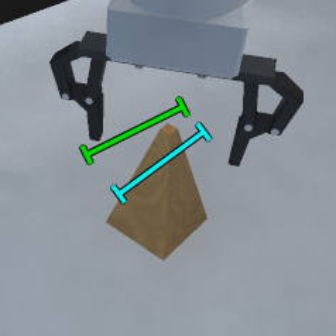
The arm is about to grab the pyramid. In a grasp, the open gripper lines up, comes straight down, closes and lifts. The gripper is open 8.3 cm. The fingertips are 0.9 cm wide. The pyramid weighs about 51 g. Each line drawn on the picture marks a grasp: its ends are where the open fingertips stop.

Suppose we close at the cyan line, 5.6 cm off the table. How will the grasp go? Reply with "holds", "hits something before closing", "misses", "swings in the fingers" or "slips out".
holds
